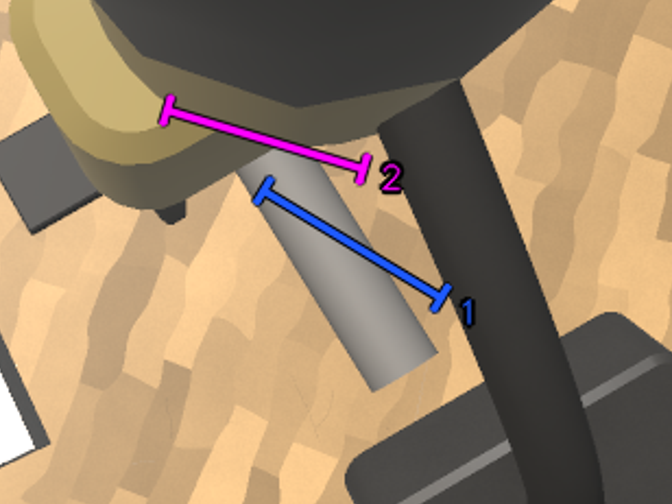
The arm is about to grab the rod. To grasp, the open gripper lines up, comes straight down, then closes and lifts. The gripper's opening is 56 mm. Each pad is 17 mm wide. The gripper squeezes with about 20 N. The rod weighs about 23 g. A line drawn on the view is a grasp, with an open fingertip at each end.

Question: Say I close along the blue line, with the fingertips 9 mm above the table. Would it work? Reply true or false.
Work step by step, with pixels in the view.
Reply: Open fingertips: [263, 190] and [440, 297]
Way in: a finger hits the rod at [276, 162].
Answer: false
